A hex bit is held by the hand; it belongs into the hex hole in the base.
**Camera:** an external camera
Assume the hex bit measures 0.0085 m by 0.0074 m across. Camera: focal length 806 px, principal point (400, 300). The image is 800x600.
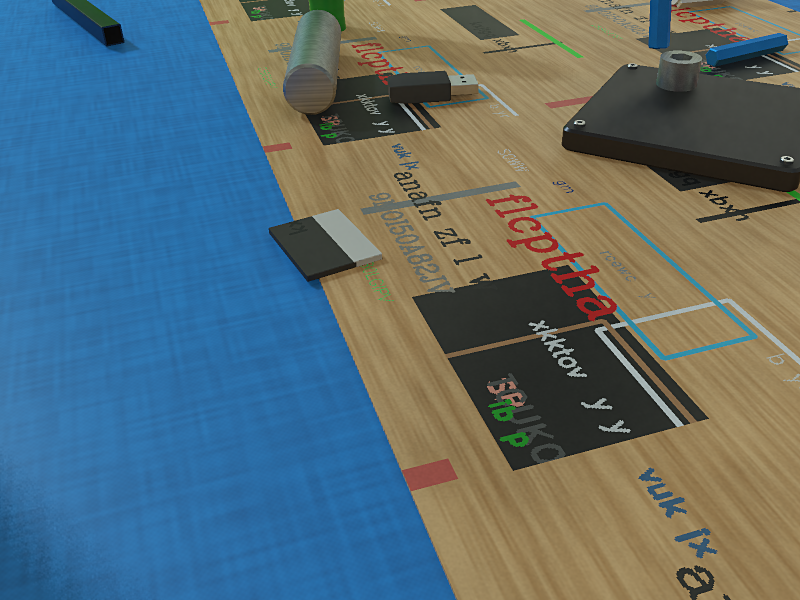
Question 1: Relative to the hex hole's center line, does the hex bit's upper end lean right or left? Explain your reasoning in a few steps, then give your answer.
Bottom at (658, 47)
10 mm back along its center line: (660, 21)
If it were straight, that would be at (662, 22)
The difference has a component of 3.0 px left
At about 2.61 px/mm, that's 3.0 / 2.61 = 1.1 mm
Its upper end leans asin(1.1 / 10) = 6° that way, so its bottom points right
Final answer: Left
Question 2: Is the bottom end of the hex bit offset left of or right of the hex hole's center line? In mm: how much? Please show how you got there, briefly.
Bottom at (658, 47), hex hole at (681, 57)
Gap along the axis ≈ 0.9 mm
Pushed straight in, it lands at (658, 50)
Its miss has a component of 23.6 px left
Scale that way ≈ 2.6 px/mm
Offset = 23.6 / 2.6 = 9.1 mm
Final answer: Left, 9.1 mm
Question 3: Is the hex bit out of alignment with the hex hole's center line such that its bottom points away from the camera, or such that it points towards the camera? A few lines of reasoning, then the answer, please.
If it were straight, the hex bit would be seen about 73° from end-on
It's seen about 83° from end-on
Its upper end leans 83 - 73 = 10° away from the camera, so its bottom points towards the camera
Final answer: Towards
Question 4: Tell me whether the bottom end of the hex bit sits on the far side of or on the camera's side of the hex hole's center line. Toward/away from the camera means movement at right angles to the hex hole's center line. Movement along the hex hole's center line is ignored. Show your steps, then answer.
Bottom at (658, 47), hex hole at (681, 57)
Gap along the axis ≈ 0.9 mm
Pushed straight in, it lands at (658, 50)
Its miss has a component of 5.3 px away from the camera
Scale that way ≈ 0.8 px/mm
Offset = 5.3 / 0.8 = 6.6 mm
Final answer: Far side
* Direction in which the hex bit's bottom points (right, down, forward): [0.08, 0.92, 0.39]
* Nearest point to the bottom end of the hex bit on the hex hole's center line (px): (681, 54)
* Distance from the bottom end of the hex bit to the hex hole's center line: 11.2 mm
